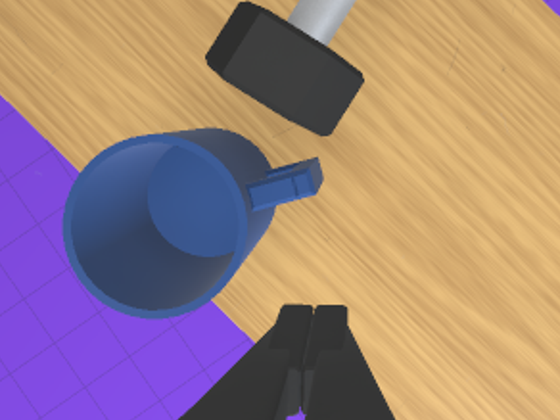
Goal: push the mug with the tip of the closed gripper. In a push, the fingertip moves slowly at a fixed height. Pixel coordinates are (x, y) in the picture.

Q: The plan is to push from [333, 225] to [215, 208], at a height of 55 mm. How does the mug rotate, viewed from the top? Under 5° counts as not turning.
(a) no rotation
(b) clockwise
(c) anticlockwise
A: a

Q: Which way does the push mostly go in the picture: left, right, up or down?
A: left
